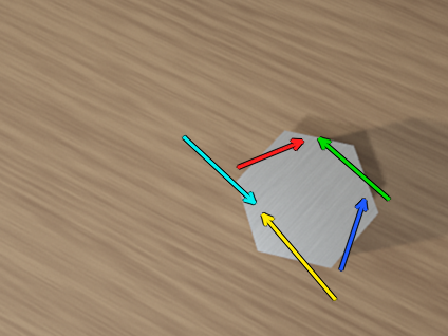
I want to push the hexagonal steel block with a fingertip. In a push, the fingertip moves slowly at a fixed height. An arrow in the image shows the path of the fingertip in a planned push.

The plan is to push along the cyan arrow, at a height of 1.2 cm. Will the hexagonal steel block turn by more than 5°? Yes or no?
Yes
